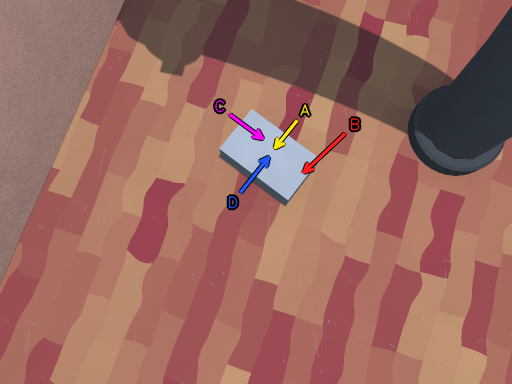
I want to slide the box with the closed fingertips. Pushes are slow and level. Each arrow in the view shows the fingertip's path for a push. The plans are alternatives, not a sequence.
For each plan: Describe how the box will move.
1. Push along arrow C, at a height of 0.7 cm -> It slides, and turns clockwise by about 10° (seen from above).
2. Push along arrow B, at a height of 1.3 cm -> It slides, and turns clockwise by about 20° (seen from above).
